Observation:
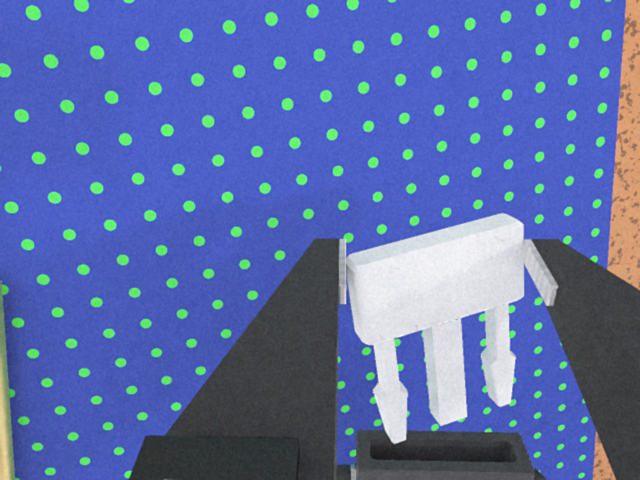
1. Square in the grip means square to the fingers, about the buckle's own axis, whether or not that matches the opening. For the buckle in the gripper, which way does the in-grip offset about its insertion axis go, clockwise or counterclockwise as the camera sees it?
counterclockwise
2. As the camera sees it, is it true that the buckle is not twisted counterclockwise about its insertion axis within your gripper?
No
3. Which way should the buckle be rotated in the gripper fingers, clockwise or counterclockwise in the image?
Clockwise
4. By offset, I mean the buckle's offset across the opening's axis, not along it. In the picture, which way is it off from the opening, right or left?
right
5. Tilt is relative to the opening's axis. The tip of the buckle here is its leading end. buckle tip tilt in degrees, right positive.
9
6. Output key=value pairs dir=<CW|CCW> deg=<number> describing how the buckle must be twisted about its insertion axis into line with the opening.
dir=CW deg=19
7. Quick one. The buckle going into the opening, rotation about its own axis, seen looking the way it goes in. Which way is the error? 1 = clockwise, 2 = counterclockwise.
2
